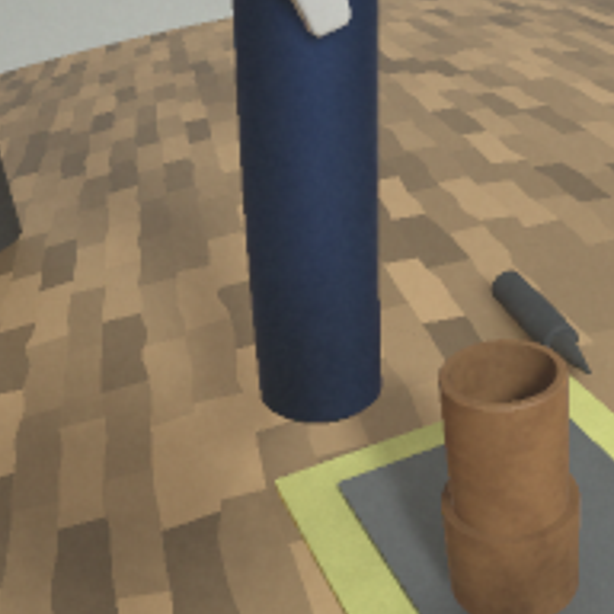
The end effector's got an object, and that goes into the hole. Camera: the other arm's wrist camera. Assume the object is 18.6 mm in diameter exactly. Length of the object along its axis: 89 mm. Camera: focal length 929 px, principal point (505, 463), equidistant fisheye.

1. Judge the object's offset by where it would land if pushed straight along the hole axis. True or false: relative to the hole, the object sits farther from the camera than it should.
False

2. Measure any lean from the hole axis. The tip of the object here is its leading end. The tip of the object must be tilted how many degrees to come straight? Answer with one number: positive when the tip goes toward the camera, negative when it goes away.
-2°

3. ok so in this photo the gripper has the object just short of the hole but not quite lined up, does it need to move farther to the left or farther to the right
farther to the right

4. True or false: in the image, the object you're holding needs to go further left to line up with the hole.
False

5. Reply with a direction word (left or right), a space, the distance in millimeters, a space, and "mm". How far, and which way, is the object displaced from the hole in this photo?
left 29.6 mm

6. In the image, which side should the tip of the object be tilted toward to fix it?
Right
